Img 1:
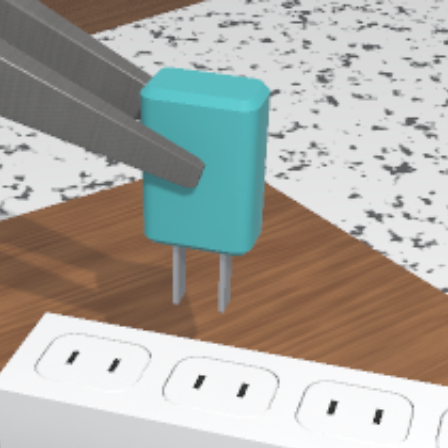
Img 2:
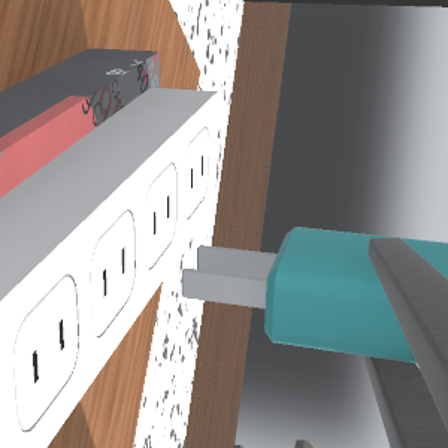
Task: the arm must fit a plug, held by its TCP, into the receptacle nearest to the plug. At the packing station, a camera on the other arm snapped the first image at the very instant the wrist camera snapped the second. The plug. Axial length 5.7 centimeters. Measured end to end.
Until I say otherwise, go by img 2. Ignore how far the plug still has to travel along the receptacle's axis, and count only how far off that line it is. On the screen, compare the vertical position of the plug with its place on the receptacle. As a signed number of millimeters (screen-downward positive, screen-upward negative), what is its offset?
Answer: -2.5 mm
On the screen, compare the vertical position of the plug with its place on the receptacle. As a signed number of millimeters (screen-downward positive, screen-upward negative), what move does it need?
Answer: +2.5 mm
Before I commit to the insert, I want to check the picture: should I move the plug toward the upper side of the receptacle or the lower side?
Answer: Move it toward the lower side in the picture.
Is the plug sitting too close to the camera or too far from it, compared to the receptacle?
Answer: Too close
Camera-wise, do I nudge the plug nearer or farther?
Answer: farther
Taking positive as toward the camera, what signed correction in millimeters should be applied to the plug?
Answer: -10.3 mm
